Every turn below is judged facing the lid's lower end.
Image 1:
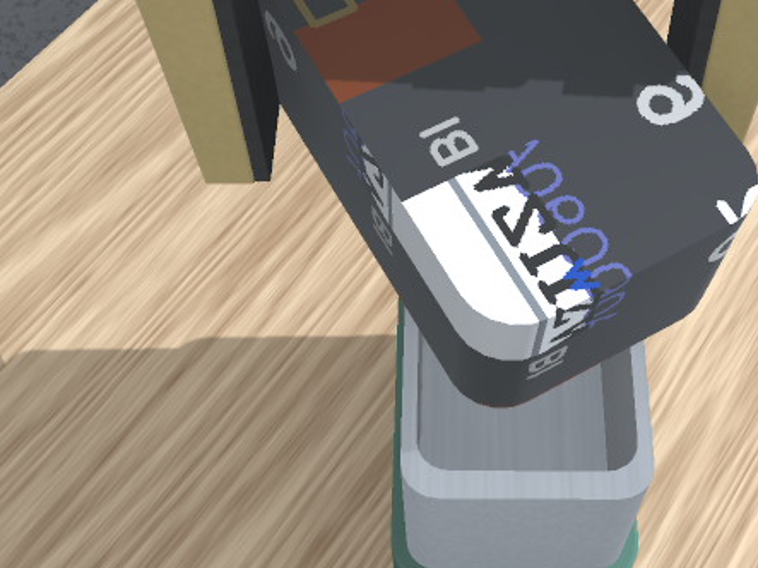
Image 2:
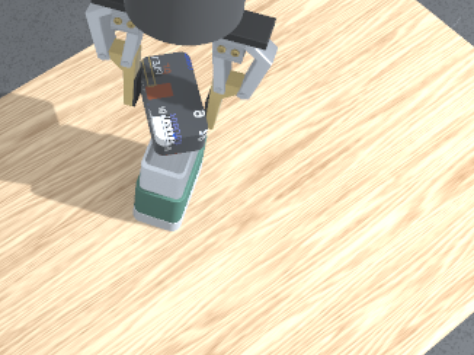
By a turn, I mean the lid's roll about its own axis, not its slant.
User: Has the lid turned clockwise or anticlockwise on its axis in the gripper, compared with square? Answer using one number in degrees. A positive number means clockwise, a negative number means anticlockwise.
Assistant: +30
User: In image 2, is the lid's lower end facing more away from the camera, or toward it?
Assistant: away
